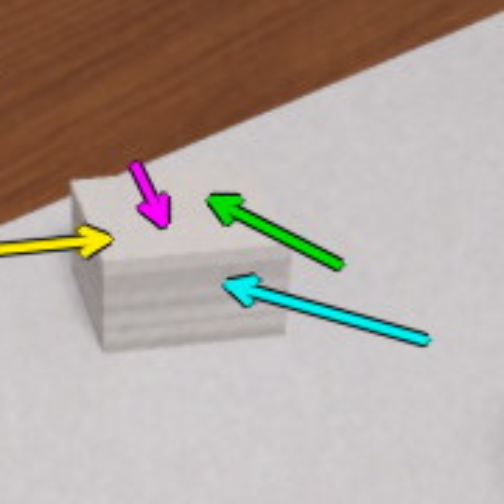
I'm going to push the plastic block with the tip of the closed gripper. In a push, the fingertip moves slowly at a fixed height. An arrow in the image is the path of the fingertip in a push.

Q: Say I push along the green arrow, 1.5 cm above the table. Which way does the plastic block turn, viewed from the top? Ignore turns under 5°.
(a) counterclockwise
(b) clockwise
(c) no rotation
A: a
